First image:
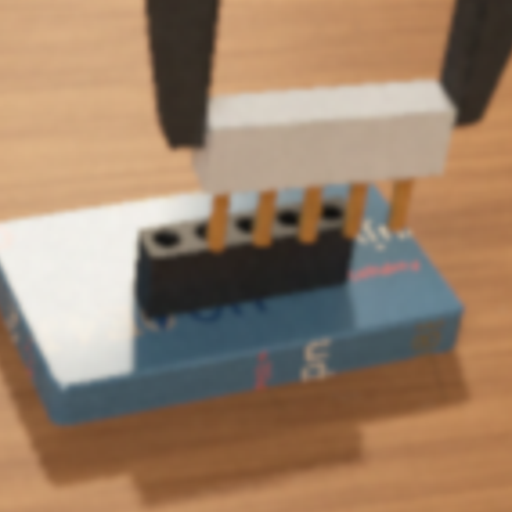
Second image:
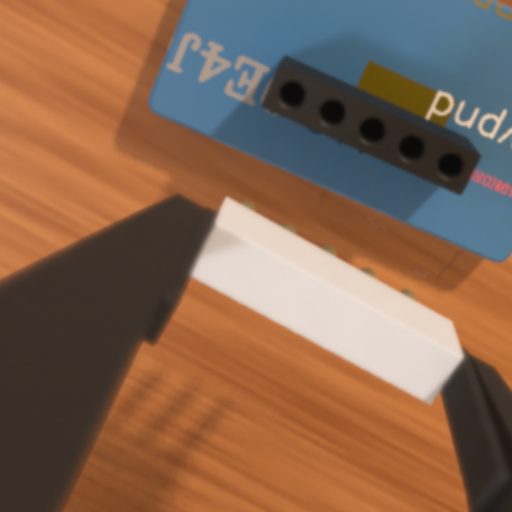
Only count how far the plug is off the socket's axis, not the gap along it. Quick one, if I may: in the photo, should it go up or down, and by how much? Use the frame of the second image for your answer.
Up, 19.1 mm
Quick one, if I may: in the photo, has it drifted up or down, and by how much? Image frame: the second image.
Down, 19.1 mm
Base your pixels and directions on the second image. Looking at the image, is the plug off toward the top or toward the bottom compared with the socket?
It's off toward the bottom of the image.
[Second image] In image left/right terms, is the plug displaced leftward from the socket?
Yes
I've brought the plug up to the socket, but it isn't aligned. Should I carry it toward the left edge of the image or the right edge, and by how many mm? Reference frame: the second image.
The right edge, 8.2 mm
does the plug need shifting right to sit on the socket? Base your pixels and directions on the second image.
yes
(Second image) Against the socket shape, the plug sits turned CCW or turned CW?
CW
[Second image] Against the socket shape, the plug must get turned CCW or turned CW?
CCW
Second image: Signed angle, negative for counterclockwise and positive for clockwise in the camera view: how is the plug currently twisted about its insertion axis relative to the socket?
6°
